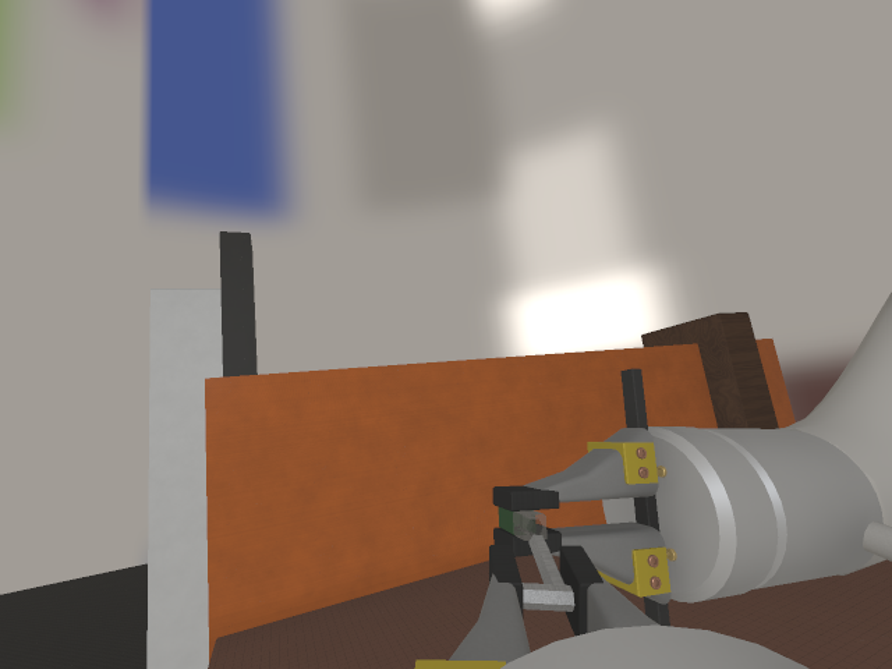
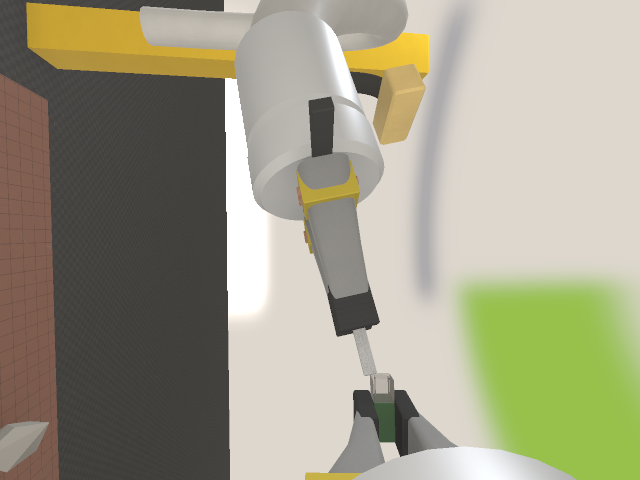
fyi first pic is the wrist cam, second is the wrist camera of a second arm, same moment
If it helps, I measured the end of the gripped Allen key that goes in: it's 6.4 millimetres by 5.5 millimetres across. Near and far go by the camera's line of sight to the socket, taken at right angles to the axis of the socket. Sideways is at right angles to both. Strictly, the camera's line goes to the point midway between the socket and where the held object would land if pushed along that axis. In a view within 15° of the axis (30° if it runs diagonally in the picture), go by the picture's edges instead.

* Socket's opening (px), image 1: (534, 527)
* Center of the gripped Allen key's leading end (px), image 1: (537, 542)
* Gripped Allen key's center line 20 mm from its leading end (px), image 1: (549, 572)
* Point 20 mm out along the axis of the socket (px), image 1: (563, 540)
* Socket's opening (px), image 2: (381, 376)
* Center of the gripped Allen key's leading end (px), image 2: (370, 374)
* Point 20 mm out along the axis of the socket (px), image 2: (380, 328)
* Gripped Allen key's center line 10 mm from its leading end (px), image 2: (364, 350)
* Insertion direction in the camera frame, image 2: [0.00, 1.00, -0.10]
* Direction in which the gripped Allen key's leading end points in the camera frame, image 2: [0.21, 0.91, -0.36]
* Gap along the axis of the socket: 1 mm
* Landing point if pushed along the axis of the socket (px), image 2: (370, 377)
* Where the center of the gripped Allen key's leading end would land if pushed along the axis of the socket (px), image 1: (535, 541)
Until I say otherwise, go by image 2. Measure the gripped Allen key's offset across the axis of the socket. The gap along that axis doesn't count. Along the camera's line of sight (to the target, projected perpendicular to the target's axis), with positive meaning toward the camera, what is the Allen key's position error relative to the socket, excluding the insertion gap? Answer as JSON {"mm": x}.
{"mm": 1}
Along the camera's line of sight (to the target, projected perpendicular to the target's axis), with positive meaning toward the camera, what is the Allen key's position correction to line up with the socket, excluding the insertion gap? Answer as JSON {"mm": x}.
{"mm": -1}
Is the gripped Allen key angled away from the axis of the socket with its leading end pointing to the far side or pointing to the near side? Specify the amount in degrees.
14° to the near side
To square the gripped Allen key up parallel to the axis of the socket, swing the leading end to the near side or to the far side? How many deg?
14° to the far side
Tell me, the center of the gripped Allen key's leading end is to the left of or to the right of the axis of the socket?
Left
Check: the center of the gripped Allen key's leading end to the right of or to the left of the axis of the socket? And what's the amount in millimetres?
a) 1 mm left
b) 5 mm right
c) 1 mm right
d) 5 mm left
d
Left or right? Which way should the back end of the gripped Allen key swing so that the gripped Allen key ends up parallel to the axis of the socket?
Right
